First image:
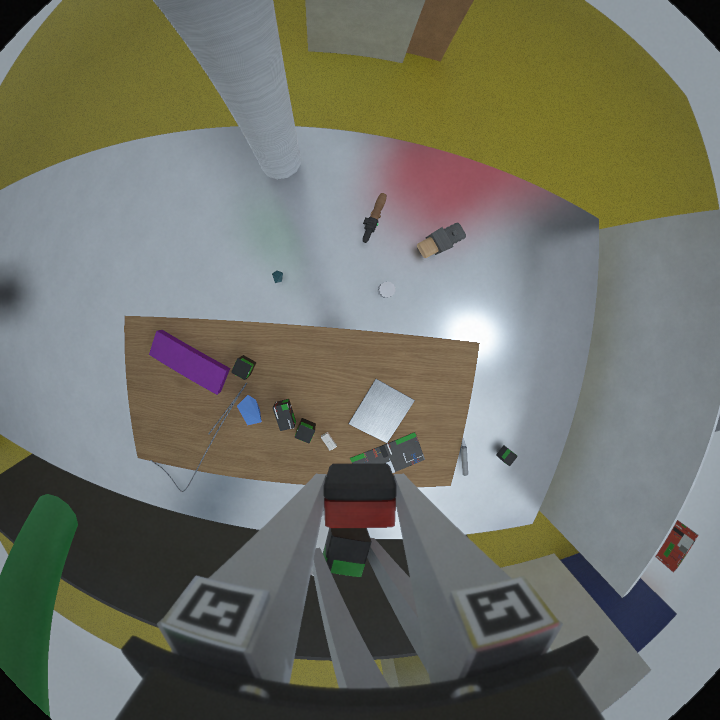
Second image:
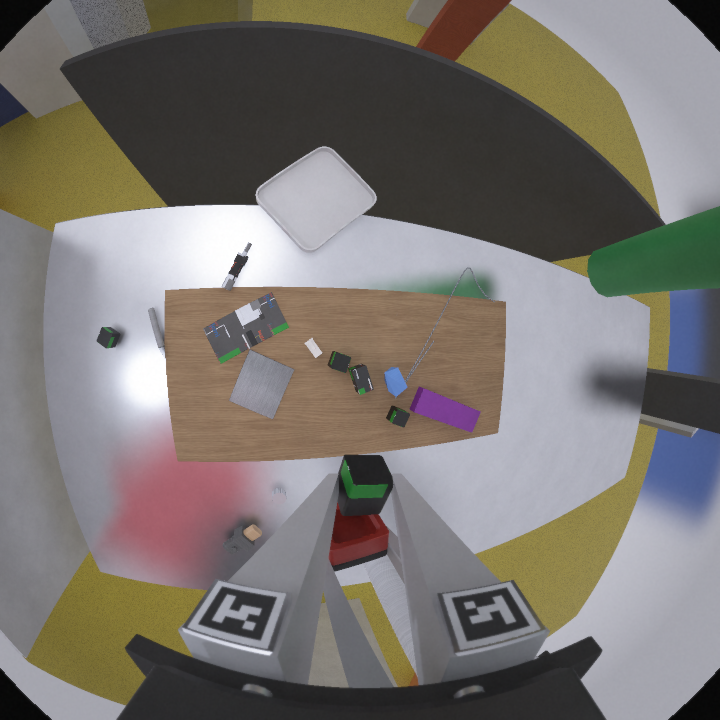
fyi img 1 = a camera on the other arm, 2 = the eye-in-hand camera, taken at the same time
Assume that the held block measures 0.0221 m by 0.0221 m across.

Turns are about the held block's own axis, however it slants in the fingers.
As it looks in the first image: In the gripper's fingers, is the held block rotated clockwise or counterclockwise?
Clockwise

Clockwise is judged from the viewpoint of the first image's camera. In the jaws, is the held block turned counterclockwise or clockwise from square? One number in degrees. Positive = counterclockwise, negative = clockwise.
-16

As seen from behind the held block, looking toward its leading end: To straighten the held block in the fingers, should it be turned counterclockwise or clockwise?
Clockwise

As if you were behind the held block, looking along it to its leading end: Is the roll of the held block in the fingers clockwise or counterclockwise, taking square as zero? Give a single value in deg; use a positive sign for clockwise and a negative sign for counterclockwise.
-16
